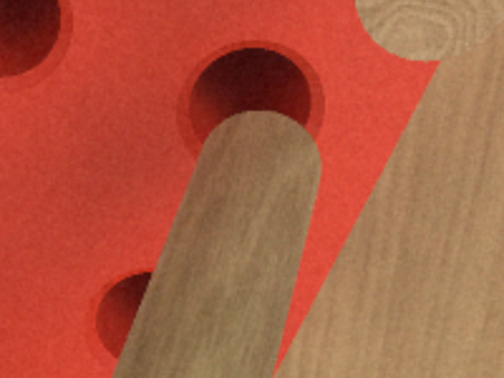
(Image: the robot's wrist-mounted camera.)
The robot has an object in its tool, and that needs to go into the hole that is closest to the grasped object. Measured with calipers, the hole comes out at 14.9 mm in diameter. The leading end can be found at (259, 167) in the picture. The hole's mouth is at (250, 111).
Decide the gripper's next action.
Swing the object's tail end 11° to the right, pivoting on its leading end. Then guide it straight in.
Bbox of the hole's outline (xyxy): [188, 52, 312, 167]
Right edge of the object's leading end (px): (321, 161)
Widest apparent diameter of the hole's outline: 125 px
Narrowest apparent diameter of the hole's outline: 113 px
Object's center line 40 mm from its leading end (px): (201, 350)
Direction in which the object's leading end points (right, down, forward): [0.27, -0.57, 0.78]
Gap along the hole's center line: 17.1 mm
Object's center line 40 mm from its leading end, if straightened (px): (287, 352)
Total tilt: 11°
